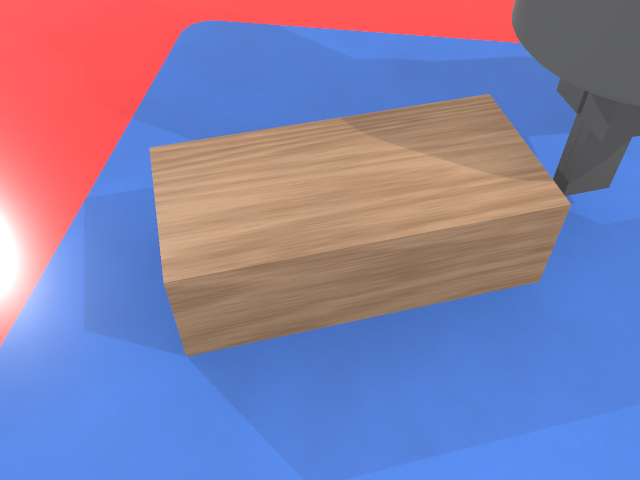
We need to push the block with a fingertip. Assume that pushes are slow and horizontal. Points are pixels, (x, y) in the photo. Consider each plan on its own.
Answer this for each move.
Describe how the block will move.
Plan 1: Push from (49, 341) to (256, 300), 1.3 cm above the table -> It slides, and turns counterclockwise by about 5° (seen from above).
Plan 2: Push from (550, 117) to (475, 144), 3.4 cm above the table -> It slides along with almost no turn.
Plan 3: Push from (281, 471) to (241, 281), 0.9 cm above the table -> It slides, and turns clockwise by about 20° (seen from above).
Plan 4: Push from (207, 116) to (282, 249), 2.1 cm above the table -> It slides, and turns counterclockwise by about 25° (seen from above).
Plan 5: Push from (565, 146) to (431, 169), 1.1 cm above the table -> It slides, and turns counterclockwise by about 5° (seen from above).
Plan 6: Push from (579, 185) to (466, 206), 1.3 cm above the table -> It slides along with almost no turn.
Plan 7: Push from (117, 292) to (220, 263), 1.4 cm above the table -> It slides along with almost no turn.
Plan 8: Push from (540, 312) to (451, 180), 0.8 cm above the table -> It slides, and turns counterclockwise by about 40° (seen from above).
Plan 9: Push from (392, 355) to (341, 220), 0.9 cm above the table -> It slides along with almost no turn.
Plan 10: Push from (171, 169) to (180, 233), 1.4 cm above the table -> It slides, and turns counterclockwise by about 15° (seen from above).
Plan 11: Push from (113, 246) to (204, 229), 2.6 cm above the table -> It slides along with almost no turn.
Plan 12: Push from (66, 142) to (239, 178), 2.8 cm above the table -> It slides, and turns counterclockwise by about 10° (seen from above).
